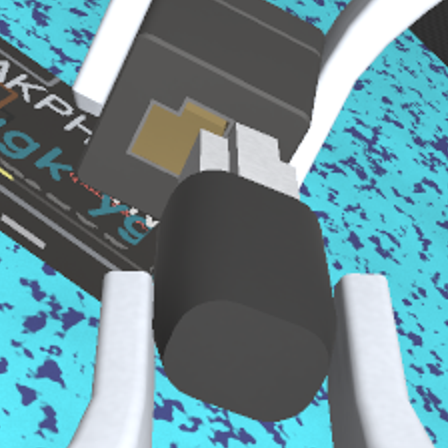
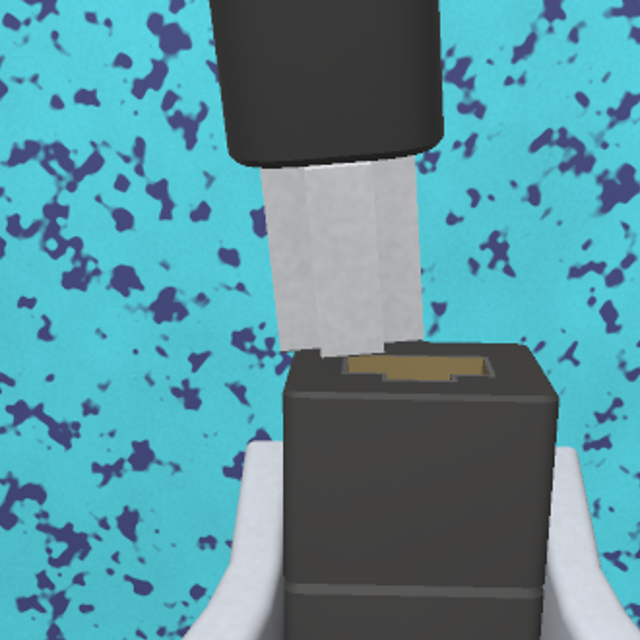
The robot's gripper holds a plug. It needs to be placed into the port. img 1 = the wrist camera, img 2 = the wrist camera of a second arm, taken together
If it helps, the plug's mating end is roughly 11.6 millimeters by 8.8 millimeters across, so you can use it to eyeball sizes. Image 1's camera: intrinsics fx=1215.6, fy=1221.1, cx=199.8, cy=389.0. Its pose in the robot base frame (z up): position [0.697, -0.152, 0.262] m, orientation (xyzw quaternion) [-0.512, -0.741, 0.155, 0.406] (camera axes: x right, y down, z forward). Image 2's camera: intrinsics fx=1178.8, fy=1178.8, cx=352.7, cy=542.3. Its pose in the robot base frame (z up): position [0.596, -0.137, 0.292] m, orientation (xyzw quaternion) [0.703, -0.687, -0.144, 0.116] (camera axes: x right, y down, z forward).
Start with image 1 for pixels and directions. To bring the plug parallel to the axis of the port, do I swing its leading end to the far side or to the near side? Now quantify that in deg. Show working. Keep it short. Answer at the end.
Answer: Leading end at (236, 172)
30 mm back along its center line: (243, 307)
If it were straight, that would be at (196, 331)
The difference has a component of 33.5 px to the near side
At about 8.57 px/mm, that's 33.5 / 8.57 = 3.9 mm
Its rear end leans asin(3.9 / 30) = 7° that way, so its leading end points to the far side
=> near side, 7 deg
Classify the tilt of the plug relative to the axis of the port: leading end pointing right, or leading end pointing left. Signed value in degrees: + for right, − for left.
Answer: -7
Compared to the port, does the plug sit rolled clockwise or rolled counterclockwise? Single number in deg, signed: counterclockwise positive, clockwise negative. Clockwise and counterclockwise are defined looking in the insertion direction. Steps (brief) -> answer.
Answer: Across its leading end, its midline runs from (189, 153) to (282, 191)
Matched to the port, that would run from (189, 151) to (281, 192)
So it's rolled about 2° counterclockwise
=> 2
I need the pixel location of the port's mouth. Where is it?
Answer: (188, 150)
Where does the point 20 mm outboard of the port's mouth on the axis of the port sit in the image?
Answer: (158, 246)
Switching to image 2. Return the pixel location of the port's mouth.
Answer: (417, 365)
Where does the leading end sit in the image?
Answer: (351, 334)
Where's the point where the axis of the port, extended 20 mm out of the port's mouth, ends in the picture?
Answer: (425, 116)
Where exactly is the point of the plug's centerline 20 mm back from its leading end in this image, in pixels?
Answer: (330, 79)
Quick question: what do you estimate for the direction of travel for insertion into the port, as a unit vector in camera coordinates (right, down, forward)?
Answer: [-0.02, 0.93, 0.36]
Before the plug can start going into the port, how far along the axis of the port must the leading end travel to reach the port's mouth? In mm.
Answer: 2.9 mm
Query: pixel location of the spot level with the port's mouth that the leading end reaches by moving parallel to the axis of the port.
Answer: (350, 368)
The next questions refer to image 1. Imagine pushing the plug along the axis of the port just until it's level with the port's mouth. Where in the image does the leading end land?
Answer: (239, 159)
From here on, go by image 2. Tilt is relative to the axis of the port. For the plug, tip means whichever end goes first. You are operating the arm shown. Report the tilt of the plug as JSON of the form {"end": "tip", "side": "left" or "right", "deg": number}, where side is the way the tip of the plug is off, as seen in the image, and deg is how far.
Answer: {"end": "tip", "side": "right", "deg": 5}
